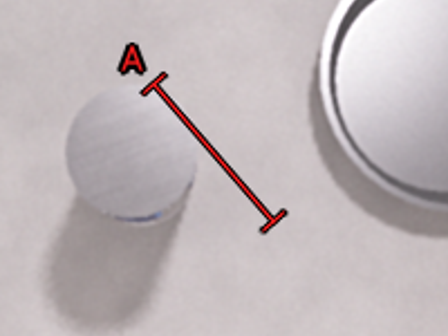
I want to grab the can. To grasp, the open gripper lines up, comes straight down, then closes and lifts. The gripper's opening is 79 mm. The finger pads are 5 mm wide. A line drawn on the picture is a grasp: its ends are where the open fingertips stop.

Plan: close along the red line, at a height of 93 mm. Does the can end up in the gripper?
No
